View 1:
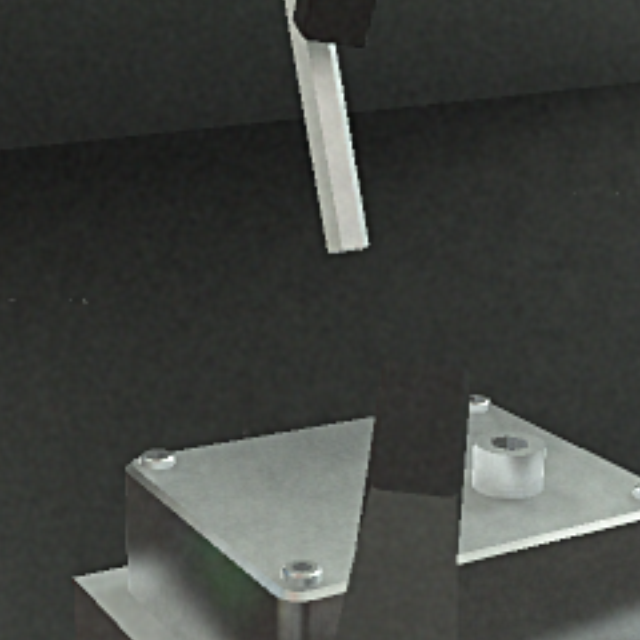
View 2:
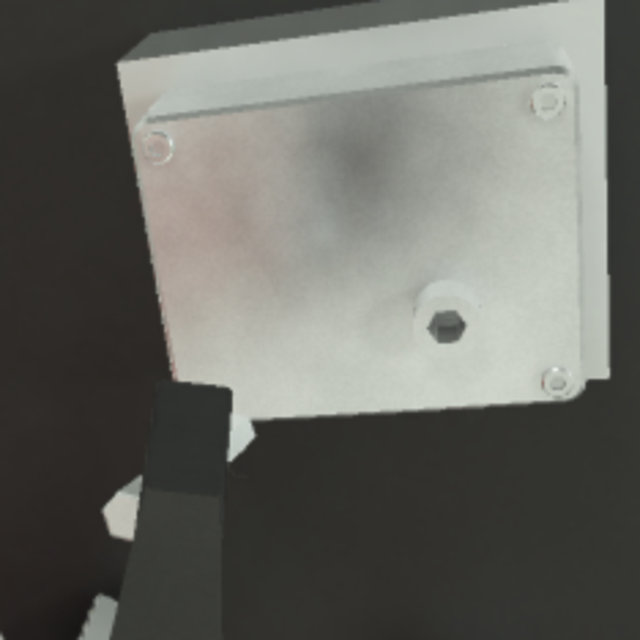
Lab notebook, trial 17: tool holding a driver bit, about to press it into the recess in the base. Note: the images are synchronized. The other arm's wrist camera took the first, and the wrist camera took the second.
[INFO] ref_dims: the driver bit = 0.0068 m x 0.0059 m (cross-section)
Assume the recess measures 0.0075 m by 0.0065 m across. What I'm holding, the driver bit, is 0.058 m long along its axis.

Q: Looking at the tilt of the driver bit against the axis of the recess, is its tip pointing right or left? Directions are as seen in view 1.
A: right

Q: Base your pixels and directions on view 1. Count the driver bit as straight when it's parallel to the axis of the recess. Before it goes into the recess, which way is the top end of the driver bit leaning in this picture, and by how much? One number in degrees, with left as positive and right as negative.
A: 12°

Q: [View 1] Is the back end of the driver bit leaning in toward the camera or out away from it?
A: away

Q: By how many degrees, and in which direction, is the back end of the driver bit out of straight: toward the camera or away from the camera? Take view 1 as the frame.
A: 12°, away from the camera

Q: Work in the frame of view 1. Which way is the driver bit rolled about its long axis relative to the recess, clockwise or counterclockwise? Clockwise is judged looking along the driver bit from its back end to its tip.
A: clockwise

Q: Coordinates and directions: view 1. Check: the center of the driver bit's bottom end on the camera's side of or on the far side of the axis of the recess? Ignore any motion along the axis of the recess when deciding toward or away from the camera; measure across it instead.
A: camera's side

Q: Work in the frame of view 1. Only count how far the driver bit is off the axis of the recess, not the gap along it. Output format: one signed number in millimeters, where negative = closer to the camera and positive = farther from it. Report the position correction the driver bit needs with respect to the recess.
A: 19.8
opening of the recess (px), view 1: [509, 443]
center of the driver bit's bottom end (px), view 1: [348, 250]
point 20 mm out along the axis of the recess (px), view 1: [516, 336]
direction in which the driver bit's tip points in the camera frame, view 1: [0.16, 0.98, 0.11]
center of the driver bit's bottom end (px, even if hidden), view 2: [236, 430]
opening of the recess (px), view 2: [446, 327]
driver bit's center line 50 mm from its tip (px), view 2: [145, 502]
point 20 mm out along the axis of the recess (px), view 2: [446, 370]
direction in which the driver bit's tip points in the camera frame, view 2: [0.28, -0.19, 0.94]
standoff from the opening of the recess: 38.4 mm
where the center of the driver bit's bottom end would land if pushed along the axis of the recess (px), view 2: [265, 341]
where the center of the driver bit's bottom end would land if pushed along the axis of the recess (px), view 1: [342, 476]
